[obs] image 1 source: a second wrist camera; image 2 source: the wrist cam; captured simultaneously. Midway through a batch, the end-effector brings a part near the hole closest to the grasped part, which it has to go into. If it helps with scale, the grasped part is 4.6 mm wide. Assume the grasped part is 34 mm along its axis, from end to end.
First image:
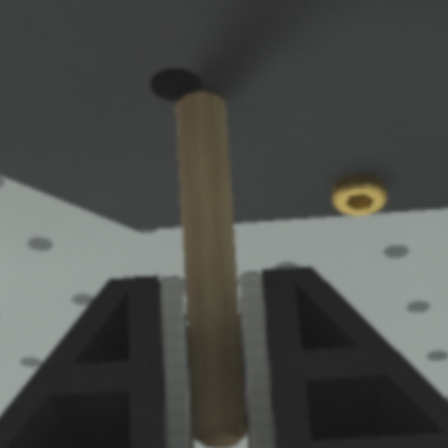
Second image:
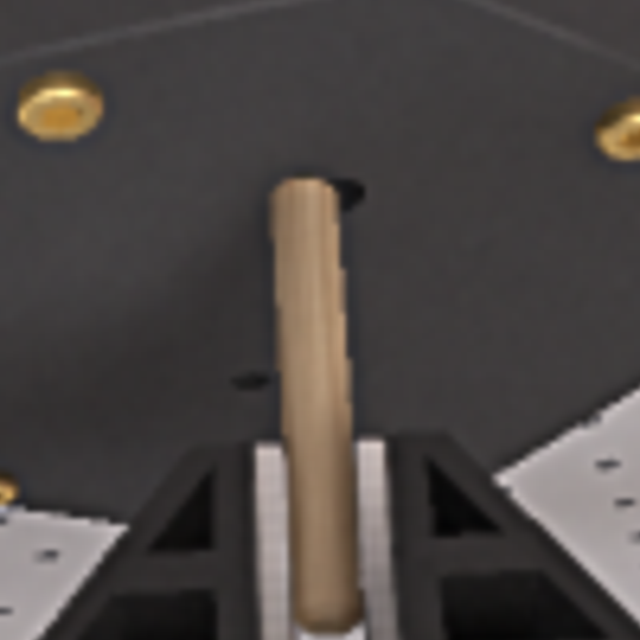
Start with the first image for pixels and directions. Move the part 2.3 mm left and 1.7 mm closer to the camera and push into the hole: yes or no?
No. Tilt the part's rear end 4 degrees left and 3 degrees closer to the camera, pivoting on its tip. Then make that move, and push it straight in.
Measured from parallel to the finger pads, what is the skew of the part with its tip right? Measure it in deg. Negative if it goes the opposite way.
0
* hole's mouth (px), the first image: (176, 85)
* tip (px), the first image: (200, 100)
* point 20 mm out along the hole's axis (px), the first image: (168, 270)
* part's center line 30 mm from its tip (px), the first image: (218, 398)
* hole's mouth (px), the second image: (332, 196)
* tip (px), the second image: (303, 189)
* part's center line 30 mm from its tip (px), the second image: (326, 571)
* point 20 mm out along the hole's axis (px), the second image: (371, 444)
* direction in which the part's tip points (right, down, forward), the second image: [-0.05, -0.89, 0.44]
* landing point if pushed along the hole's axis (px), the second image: (302, 186)
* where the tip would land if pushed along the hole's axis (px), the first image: (200, 98)
